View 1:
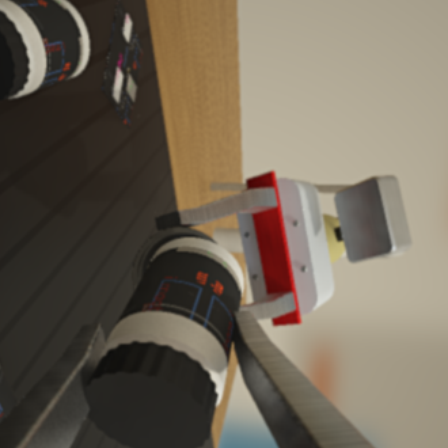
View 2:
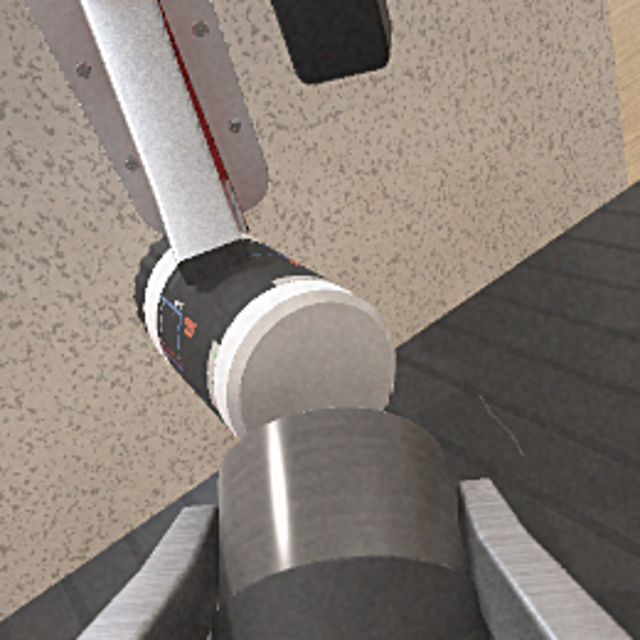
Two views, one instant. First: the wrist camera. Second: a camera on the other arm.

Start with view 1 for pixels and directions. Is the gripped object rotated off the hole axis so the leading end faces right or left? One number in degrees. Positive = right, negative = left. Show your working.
Leading end at x=196, y=277
50 mm back along its center line: x=166, y=361
If it were straight, that would be at x=203, y=290
The difference has a component of 37.7 px left
At about 3.12 px/mm, that's 37.7 / 3.12 = 12.1 mm
Its rear end leans asin(12.1 / 50) = 14° that way, so its leading end points right
Final answer: 14
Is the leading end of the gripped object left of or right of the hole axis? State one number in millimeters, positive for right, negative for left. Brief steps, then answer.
Leading end at x=196, y=277, hole at x=181, y=277
Gap along the axis ≈ 19.0 mm
Pushed straight in, it lands at x=195, y=274
Its miss has a component of 14.0 px right
Scale that way ≈ 2.1 px/mm
Offset = 14.0 / 2.1 = 6.7 mm
Final answer: 6.7
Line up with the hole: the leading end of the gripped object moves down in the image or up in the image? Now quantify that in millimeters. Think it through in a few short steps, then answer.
Leading end at x=196, y=277, hole at x=181, y=277
Gap along the axis ≈ 19.0 mm
Pushed straight in, it lands at x=195, y=274
Its miss has a component of 2.2 px up in the image
Scale that way ≈ 2.1 px/mm
Offset = 2.2 / 2.1 = 1.0 mm
Final answer: down, 1.0 mm
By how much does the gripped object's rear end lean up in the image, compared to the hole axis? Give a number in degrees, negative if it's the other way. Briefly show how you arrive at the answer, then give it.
Leading end at x=196, y=277
50 mm back along its center line: x=166, y=361
If it were straight, that would be at x=203, y=290
The difference has a component of 75.1 px down in the image
At about 3.05 px/mm, that's 75.1 / 3.05 = 24.6 mm
Its rear end leans asin(24.6 / 50) = 29° that way, so its leading end points up in the image
Final answer: -29
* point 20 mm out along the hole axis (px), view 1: x=181, y=280
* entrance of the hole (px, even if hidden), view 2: x=333, y=477
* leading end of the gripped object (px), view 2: x=320, y=387
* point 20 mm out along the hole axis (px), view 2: x=325, y=403
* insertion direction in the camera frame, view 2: [0.14, 0.84, -0.52]
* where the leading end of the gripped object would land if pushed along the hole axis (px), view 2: x=328, y=459
